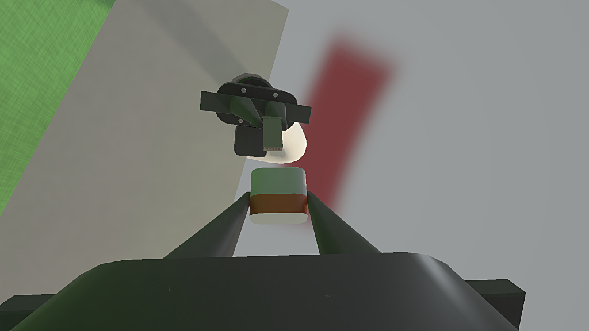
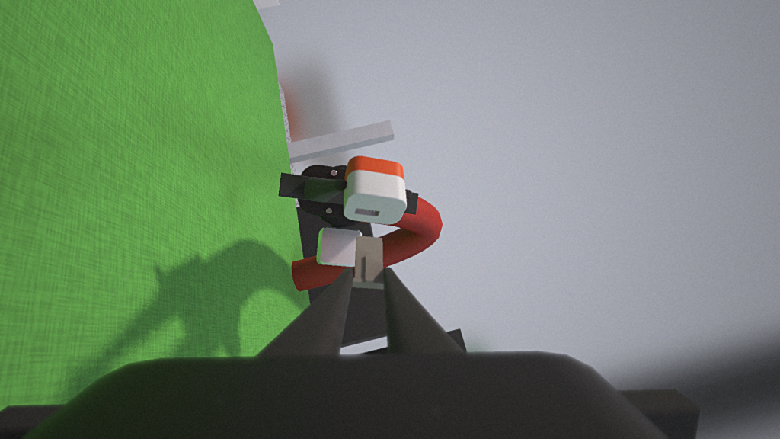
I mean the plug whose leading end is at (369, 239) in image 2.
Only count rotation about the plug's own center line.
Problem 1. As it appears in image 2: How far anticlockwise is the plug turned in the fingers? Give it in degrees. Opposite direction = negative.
-8
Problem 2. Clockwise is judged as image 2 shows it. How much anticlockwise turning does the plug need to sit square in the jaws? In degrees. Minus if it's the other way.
8
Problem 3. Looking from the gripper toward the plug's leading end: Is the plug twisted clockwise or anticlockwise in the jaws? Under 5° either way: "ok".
clockwise
